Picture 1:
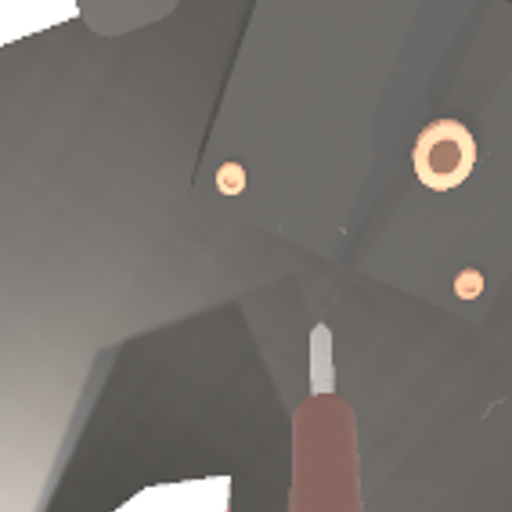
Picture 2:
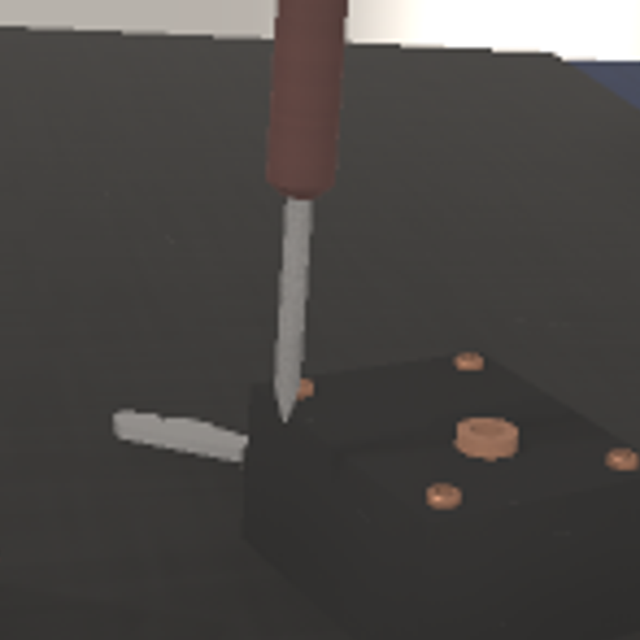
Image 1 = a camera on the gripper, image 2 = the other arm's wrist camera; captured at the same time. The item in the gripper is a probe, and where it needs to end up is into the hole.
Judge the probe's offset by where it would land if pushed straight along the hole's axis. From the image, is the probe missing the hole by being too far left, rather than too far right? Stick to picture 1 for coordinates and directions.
Yes

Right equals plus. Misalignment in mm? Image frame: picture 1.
-23.8 mm

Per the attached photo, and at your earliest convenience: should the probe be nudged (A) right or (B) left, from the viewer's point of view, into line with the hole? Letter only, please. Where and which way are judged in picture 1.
A

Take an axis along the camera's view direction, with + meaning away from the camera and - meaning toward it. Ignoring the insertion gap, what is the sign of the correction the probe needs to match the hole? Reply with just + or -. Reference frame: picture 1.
-

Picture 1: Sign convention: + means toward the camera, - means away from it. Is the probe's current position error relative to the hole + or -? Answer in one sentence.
The error is -.
